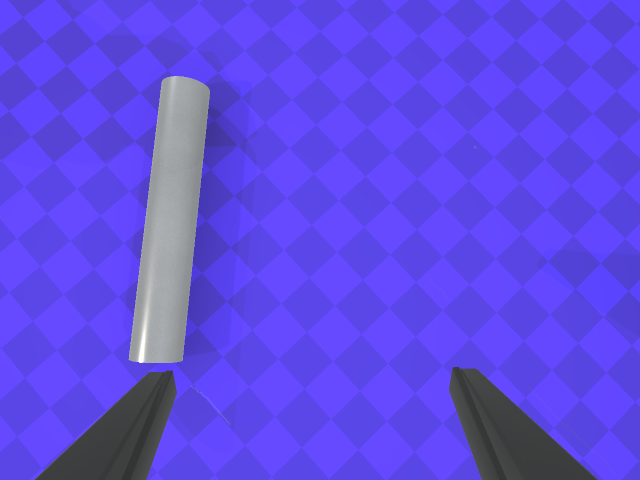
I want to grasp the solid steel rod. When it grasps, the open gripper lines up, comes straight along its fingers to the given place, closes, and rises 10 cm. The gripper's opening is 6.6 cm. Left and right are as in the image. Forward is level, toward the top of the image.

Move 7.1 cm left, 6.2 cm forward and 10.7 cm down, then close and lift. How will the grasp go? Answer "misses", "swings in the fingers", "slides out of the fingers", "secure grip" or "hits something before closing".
secure grip

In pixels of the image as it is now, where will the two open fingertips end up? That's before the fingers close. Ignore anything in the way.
(103, 216) and (237, 215)

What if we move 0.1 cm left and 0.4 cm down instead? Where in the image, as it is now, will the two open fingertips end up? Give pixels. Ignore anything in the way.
(175, 378) and (440, 375)

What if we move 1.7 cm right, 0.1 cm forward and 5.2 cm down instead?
(267, 353) and (451, 351)

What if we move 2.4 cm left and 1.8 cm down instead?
(106, 371) and (344, 368)

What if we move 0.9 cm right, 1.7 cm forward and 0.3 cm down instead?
(216, 307) and (477, 305)
